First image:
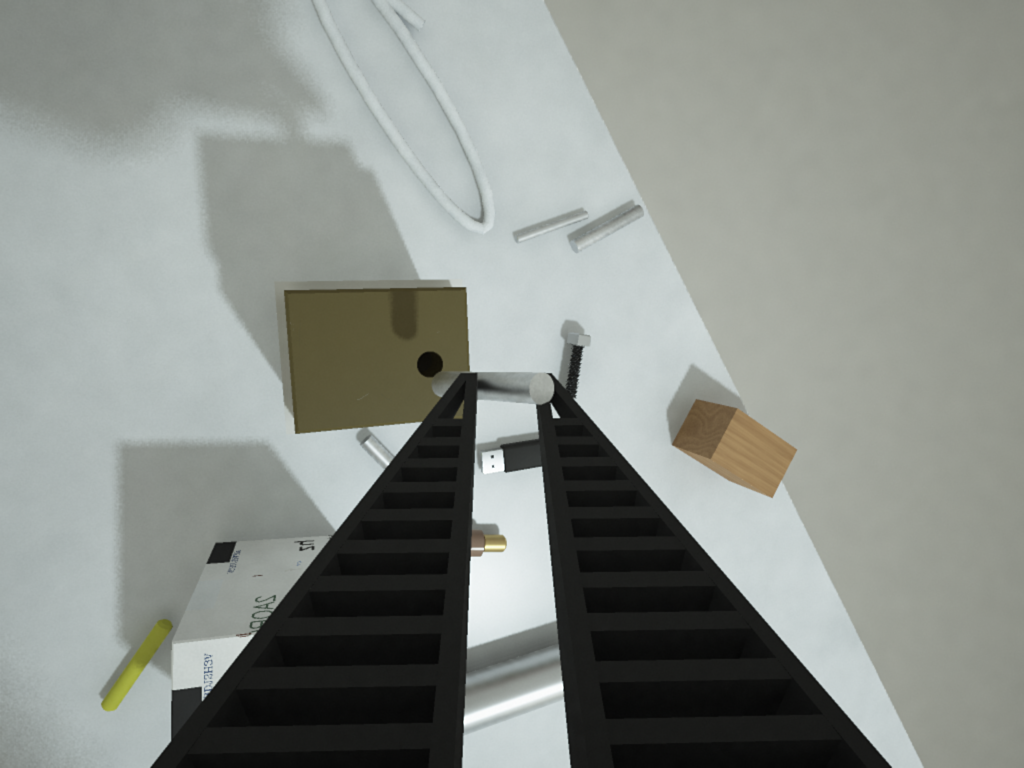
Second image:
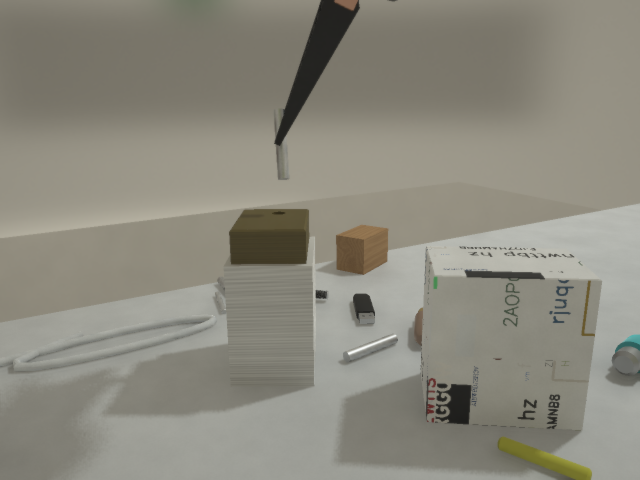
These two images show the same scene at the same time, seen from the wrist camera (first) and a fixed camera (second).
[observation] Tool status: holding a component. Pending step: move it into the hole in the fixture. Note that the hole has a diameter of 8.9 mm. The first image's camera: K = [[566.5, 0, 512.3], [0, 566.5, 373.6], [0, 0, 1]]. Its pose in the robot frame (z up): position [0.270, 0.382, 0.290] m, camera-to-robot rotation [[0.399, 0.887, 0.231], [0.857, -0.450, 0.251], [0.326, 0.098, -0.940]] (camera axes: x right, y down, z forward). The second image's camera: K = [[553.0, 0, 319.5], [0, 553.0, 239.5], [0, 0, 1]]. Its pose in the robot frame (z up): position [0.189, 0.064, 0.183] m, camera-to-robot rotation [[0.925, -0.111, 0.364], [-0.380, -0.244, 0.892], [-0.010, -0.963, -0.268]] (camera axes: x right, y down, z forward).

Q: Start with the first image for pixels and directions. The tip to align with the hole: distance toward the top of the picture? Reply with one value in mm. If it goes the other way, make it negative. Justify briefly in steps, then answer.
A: Tip at [442, 384], hole at [430, 364]
Gap along the axis ≈ 22.9 mm
Pushed straight in, it lands at [428, 376]
Its miss has a component of 11.9 px toward the bottom of the picture
Scale that way ≈ 2.95 px/mm
Offset = 11.9 / 2.95 = 4.0 mm
Answer: 4.0

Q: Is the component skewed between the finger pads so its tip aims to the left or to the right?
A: left

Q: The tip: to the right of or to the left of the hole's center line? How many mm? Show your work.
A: Tip at [442, 384], hole at [430, 364]
Gap along the axis ≈ 22.9 mm
Pushed straight in, it lands at [428, 376]
Its miss has a component of 1.8 px to the left
Scale that way ≈ 2.95 px/mm
Offset = 1.8 / 2.95 = 0.6 mm
Answer: 0.6 mm left

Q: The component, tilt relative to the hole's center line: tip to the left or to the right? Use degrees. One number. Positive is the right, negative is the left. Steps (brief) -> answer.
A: Tip at [442, 384]
30 mm back along its center line: [502, 386]
If it were straight, that would be at [468, 397]
The difference has a component of 36.0 px to the right
At about 3.8 px/mm, that's 36.0 / 3.8 = 9.5 mm
Its back end leans asin(9.5 / 30) = 18° that way, so its tip points to the left
Answer: -18
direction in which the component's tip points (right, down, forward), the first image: [-0.61, -0.01, 0.79]
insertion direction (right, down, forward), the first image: [-0.33, -0.10, 0.94]
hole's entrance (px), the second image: [278, 213]
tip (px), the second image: [283, 179]
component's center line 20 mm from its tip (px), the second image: [281, 148]
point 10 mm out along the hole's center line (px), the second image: [278, 198]
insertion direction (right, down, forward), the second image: [0.01, 0.96, 0.27]
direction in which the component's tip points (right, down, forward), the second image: [0.07, 1.00, -0.05]
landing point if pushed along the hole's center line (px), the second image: [284, 213]

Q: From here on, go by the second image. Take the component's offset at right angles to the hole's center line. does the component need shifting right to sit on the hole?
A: no

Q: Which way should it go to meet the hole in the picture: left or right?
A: Left
